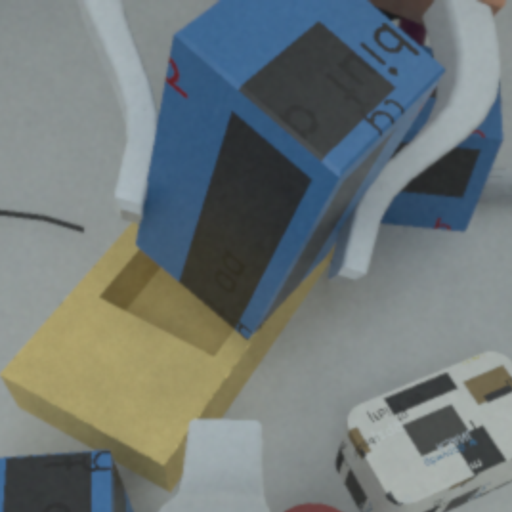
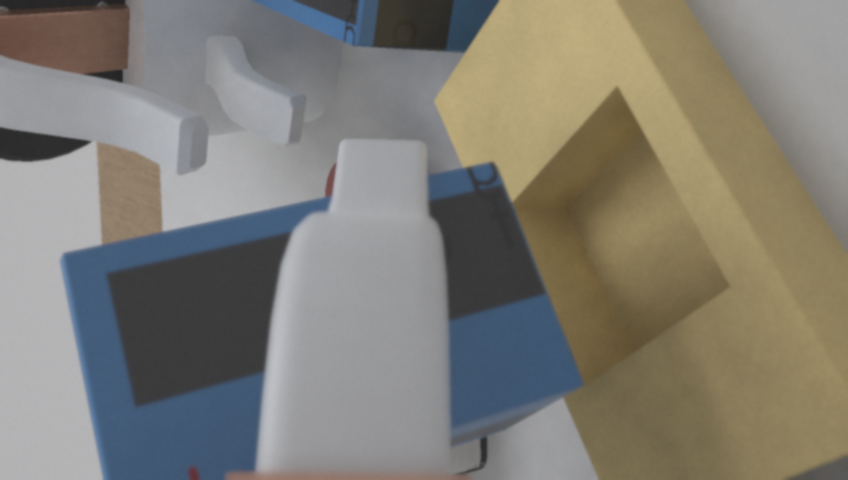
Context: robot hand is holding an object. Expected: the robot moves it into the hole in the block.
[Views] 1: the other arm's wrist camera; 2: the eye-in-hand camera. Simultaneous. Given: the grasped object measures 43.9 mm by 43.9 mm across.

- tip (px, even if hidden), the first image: (235, 250)
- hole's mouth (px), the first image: (192, 279)
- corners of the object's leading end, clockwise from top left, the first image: (138, 246), (225, 169), (324, 254), (246, 338)
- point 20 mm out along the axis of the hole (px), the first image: (188, 237)
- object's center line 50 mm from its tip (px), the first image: (282, 138)
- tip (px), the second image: (502, 305)
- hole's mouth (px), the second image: (598, 243)
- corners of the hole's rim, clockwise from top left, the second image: (617, 85), (730, 286), (582, 388), (503, 212)
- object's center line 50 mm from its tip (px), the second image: (258, 373)
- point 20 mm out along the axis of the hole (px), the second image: (522, 251)
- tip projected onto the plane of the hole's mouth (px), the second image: (569, 295)
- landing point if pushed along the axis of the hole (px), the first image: (235, 287)

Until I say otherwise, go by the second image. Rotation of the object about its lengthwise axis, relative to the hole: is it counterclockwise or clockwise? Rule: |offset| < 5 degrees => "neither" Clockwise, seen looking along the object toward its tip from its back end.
clockwise

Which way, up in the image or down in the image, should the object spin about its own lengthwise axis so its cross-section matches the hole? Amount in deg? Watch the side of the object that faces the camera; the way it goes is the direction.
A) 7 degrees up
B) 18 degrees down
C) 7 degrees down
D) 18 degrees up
A

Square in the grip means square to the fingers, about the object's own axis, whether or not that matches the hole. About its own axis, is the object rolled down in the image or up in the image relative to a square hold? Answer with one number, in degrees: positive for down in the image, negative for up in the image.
29

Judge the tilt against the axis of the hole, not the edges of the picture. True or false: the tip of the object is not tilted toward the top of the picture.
False

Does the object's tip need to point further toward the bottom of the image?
Yes

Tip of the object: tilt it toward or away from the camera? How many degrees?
Away, 14°

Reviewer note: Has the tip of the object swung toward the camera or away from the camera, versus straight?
The tip has swung 14° toward the camera.

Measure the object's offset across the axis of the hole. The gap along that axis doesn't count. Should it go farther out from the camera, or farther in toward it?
Farther in toward the camera, 11 mm.
